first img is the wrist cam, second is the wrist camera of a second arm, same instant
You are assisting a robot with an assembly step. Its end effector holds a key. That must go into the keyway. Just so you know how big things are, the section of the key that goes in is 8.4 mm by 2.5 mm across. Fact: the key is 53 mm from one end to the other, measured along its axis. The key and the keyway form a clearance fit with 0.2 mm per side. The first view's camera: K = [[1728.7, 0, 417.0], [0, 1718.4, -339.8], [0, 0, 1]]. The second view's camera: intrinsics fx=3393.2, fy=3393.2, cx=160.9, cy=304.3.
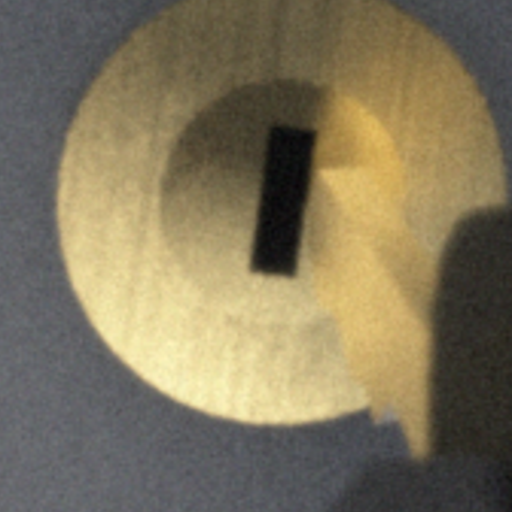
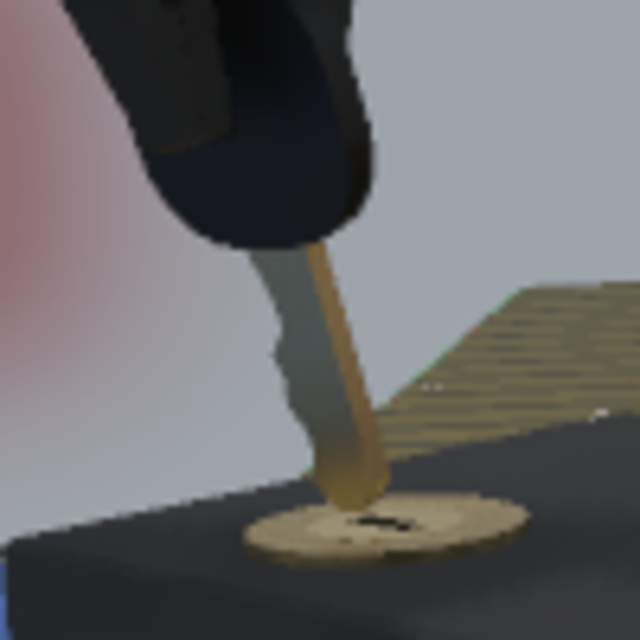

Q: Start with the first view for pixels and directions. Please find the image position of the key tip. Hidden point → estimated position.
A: (328, 224)
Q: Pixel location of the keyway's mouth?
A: (283, 201)
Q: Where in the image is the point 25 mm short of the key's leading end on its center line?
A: (458, 429)
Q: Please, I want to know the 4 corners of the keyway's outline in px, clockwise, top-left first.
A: (269, 123), (318, 130), (296, 279), (247, 272)
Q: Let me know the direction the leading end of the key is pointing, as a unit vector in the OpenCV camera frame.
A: [-0.27, -0.04, 0.96]
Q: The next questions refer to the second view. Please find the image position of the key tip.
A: (358, 507)
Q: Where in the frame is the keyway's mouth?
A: (385, 523)
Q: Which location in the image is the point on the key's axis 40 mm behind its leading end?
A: (237, 96)
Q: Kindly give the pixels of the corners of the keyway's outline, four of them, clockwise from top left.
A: (344, 521), (368, 515), (428, 526), (403, 531)
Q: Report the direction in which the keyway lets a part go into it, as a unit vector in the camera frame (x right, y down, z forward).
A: [0.08, 0.99, 0.12]
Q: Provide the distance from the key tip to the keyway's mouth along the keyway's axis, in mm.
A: 2.0 mm
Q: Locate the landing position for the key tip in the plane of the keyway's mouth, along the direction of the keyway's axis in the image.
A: (360, 528)
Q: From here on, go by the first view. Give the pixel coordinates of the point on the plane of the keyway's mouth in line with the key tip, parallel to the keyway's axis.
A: (329, 212)
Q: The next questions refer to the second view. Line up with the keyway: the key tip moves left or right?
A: Right
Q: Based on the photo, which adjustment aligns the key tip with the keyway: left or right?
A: Right
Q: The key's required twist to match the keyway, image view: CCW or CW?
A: CW
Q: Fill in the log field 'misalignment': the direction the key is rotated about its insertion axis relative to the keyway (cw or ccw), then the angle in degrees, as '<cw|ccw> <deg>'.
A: ccw 8
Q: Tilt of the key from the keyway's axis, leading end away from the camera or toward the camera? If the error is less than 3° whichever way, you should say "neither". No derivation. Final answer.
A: Away
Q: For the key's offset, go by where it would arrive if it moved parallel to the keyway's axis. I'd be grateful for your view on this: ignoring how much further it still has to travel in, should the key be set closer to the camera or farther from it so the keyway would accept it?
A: farther
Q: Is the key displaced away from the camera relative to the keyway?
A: No
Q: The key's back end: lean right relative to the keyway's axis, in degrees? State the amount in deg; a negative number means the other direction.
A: -11
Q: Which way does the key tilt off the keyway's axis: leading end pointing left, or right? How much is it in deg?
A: Right, 11°
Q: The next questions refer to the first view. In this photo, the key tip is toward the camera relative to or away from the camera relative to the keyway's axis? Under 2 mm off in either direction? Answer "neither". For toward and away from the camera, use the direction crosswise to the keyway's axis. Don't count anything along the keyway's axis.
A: neither
